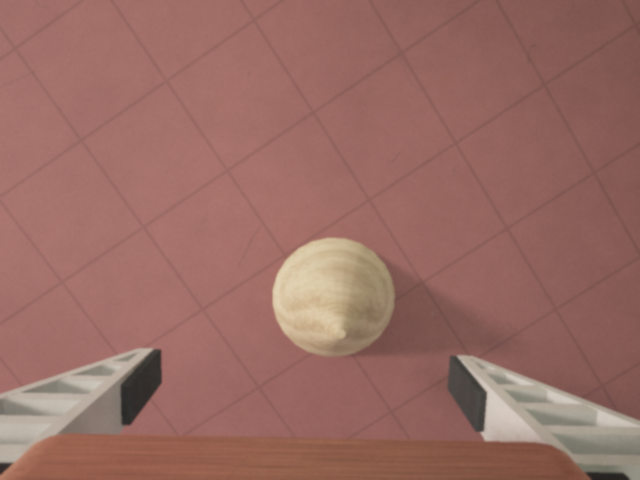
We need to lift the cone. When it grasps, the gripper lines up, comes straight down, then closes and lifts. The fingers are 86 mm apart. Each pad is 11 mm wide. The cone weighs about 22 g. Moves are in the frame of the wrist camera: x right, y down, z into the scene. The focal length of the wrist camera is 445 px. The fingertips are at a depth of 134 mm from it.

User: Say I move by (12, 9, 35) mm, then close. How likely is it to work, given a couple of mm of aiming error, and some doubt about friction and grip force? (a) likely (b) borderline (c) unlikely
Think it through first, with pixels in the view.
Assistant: Open fingertips: (226, 362) and (451, 367)
Their height above the table: 28 mm
Way in: clear.
Between the pads: nothing. They close 2 mm to the side of it.
Answer: c

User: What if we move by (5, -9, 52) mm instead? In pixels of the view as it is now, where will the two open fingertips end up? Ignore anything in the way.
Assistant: (217, 309) and (423, 314)

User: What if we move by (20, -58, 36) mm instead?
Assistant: (249, 186) and (474, 193)

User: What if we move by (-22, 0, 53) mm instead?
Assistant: (155, 329) and (360, 334)

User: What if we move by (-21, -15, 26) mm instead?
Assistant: (131, 304) and (370, 310)

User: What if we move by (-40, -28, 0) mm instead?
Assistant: (28, 271) and (315, 278)
